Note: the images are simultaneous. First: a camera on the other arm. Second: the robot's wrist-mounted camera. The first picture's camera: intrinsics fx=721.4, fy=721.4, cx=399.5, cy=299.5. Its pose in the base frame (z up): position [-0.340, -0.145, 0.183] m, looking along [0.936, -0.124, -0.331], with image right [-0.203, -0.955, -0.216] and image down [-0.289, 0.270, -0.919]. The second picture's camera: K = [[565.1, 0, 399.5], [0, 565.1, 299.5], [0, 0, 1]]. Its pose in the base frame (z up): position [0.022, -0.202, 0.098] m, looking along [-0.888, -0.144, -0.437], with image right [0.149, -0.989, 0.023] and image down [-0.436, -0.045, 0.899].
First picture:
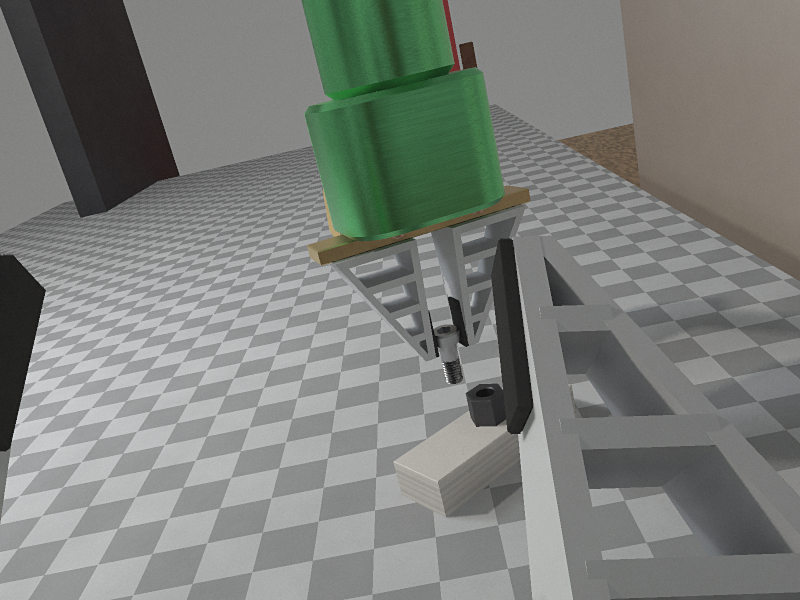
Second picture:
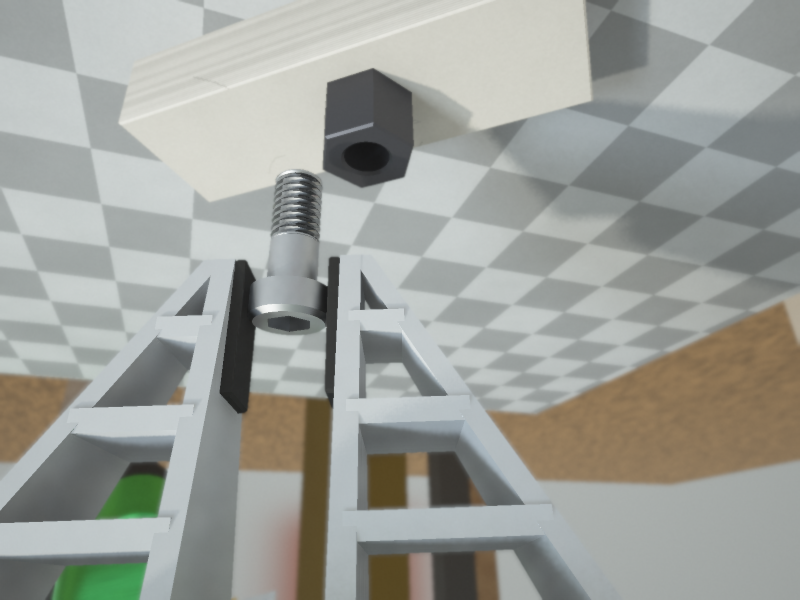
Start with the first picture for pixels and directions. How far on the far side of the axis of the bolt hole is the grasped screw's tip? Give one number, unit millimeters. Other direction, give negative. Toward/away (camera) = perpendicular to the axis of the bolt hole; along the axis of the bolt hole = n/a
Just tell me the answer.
0.5
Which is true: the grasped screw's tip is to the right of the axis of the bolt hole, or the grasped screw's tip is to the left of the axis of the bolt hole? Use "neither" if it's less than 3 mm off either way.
Left
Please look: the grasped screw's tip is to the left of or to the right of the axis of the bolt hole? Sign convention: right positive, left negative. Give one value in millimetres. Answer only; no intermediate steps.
-11.9
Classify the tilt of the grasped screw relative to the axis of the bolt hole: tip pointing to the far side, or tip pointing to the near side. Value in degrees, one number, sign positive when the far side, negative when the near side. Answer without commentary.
4
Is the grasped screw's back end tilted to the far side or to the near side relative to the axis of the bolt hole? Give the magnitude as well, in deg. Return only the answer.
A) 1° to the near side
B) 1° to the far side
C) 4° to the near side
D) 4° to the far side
C
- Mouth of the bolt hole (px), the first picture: [484, 391]
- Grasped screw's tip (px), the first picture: [454, 380]
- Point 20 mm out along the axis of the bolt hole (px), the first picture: [476, 351]
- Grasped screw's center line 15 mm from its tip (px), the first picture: [448, 351]
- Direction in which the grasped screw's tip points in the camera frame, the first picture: [0.21, 0.90, 0.39]
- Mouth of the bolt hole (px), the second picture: [366, 159]
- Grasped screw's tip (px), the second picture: [299, 181]
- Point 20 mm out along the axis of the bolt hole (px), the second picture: [366, 254]
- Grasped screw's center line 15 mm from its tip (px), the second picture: [293, 262]
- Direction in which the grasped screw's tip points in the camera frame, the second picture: [-0.01, -0.93, 0.38]
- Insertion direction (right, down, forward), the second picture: [-0.02, -0.90, 0.44]
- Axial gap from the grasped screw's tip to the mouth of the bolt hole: 8.3 mm
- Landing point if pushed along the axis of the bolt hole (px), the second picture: [302, 143]
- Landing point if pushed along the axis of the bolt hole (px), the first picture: [458, 396]
